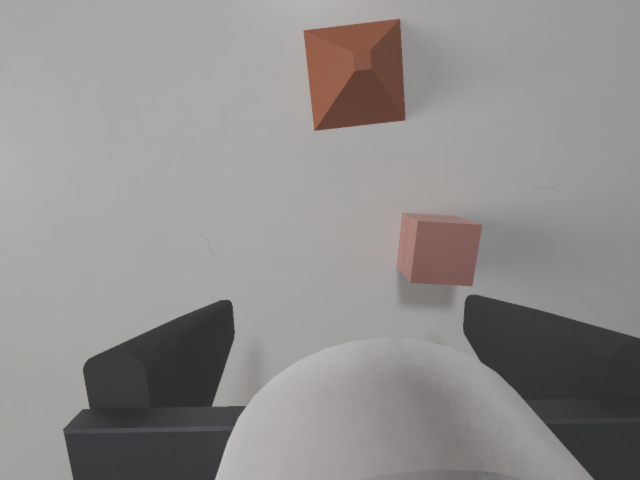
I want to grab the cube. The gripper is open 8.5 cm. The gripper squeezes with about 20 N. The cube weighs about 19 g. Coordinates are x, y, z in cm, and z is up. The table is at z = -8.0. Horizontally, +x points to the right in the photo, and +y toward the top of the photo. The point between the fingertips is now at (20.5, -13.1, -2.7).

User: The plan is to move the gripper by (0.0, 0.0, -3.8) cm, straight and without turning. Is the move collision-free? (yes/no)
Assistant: no

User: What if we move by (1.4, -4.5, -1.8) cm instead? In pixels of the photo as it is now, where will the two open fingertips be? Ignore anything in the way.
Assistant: (280, 395) and (470, 391)

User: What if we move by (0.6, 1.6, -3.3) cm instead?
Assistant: (262, 254) and (449, 250)

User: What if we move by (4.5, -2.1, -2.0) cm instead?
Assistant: (349, 343) and (542, 339)

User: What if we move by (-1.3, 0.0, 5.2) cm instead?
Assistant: (120, 421) and (505, 413)
